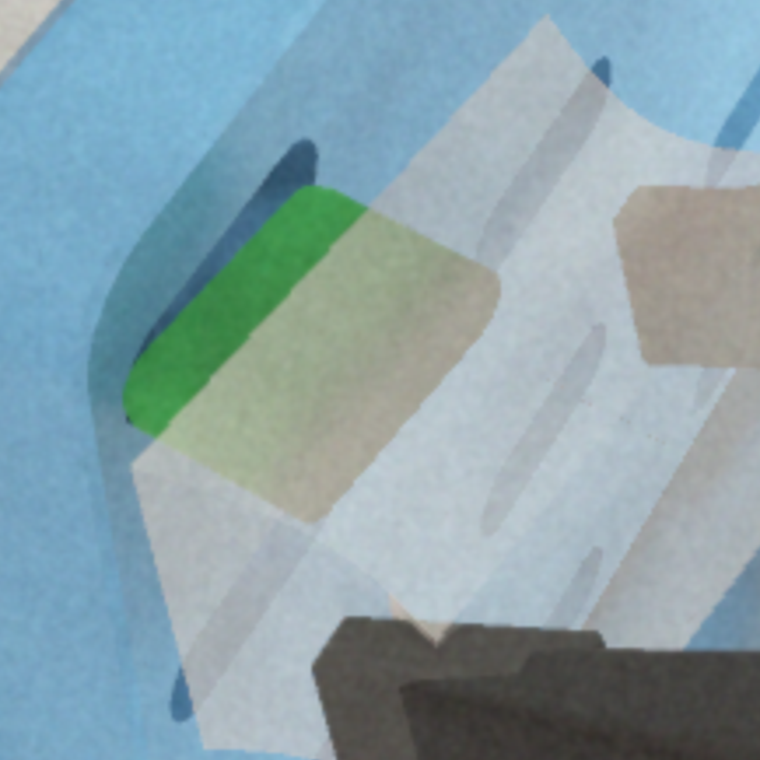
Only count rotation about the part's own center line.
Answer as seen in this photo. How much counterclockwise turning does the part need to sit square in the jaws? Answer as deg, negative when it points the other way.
-18
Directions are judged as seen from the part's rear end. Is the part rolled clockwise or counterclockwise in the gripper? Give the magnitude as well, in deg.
counterclockwise, 18 deg
